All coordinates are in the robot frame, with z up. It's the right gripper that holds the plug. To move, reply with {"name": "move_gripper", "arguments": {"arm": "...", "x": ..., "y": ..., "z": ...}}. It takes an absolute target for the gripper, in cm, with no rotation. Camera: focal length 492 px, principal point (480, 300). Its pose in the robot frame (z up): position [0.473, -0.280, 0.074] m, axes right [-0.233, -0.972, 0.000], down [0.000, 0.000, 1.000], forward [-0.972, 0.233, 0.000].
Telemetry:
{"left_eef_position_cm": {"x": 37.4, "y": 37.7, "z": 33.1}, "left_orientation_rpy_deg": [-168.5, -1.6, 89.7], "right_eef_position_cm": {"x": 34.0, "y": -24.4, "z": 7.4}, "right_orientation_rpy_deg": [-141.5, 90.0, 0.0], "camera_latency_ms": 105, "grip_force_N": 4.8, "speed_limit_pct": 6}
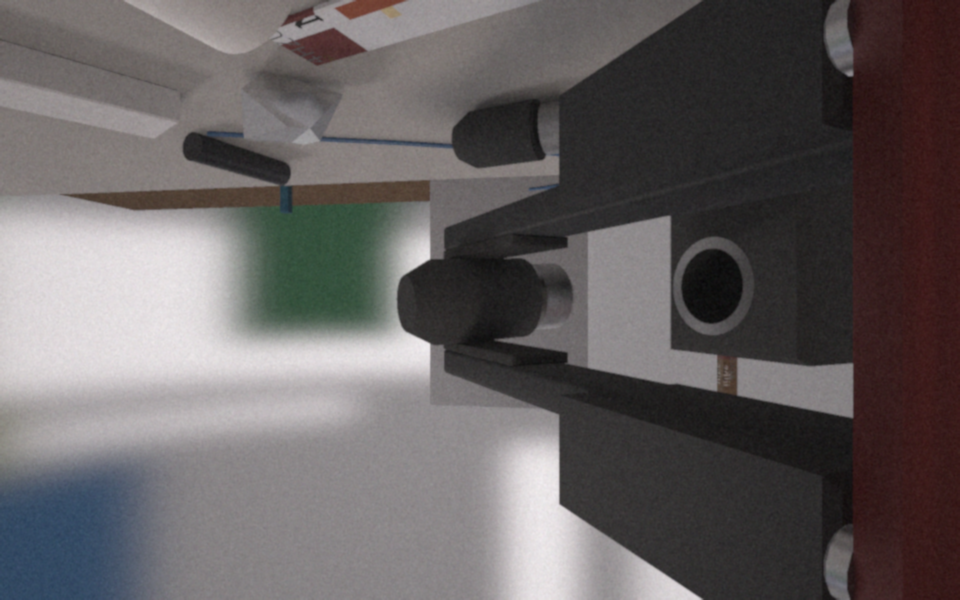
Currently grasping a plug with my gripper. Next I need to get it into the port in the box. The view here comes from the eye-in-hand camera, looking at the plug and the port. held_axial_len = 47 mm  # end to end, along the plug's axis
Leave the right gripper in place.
{"name": "move_gripper", "arguments": {"arm": "right", "x": 34.0, "y": -24.4, "z": 7.4}}

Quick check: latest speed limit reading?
6%
